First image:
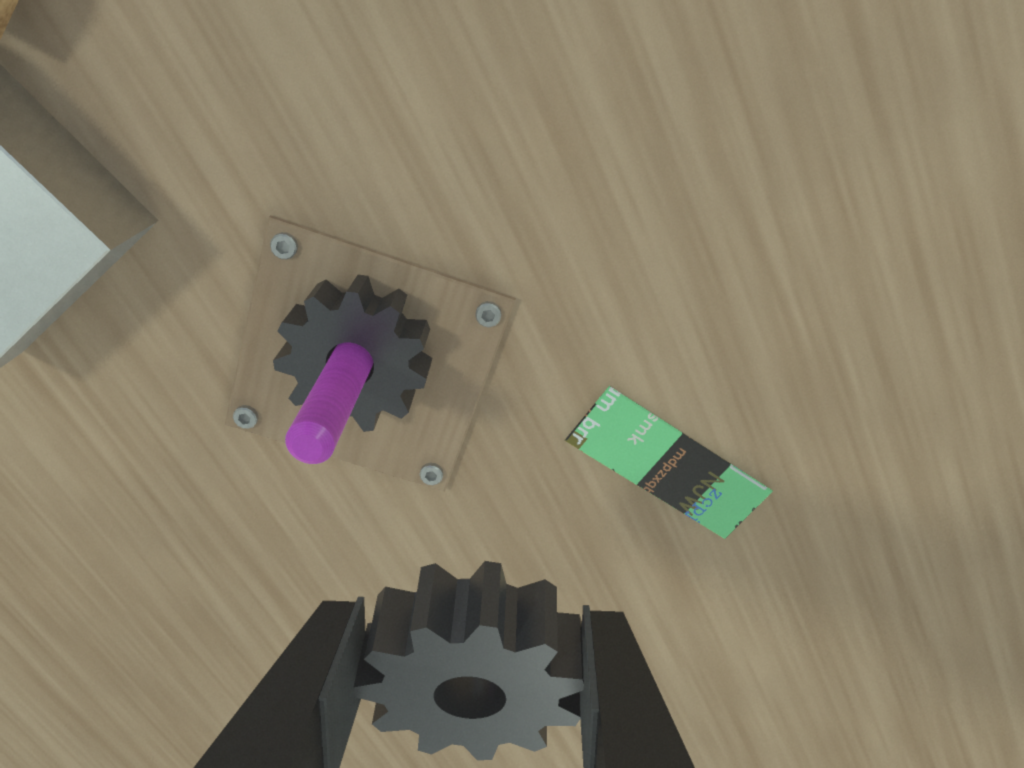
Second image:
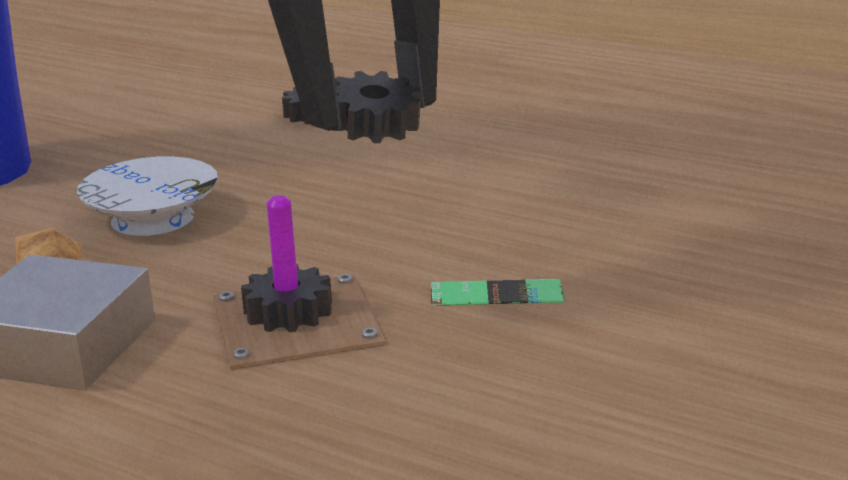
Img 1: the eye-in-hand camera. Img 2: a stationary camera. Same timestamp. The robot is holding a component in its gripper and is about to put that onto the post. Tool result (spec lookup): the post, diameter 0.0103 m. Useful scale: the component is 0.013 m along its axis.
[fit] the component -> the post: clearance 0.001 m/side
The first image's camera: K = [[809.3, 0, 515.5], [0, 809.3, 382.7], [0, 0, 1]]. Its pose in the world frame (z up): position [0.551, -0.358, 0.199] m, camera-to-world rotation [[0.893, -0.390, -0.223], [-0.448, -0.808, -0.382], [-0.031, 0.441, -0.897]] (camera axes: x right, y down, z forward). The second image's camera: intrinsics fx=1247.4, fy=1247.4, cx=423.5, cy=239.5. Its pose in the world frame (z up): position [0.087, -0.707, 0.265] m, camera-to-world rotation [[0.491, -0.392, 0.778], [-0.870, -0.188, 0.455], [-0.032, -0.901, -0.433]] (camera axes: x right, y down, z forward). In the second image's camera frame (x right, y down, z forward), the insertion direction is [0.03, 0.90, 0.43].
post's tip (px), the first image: (307, 448)
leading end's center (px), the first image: (475, 633)
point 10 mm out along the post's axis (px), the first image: (293, 474)
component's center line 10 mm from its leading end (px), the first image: (471, 682)
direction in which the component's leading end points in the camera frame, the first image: [0.03, -0.59, 0.81]
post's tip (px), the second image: (278, 198)
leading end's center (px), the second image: (373, 120)
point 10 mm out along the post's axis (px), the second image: (276, 176)
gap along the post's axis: 31.7 mm
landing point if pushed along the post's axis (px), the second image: (376, 191)
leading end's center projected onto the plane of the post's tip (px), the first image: (486, 527)
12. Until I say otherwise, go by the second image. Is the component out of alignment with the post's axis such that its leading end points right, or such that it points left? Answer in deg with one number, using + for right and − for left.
-4.7
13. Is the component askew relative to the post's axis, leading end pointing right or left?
left
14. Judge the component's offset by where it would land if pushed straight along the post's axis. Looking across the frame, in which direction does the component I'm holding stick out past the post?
To the right.
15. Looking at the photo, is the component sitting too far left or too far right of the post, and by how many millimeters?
Too far right, 41.4 mm
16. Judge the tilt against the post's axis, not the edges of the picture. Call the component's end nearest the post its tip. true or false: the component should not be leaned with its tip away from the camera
true
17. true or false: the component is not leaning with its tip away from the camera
false
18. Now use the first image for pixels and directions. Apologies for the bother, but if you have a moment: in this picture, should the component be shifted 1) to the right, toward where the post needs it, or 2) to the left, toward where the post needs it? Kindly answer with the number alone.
2
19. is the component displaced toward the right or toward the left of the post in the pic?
toward the right
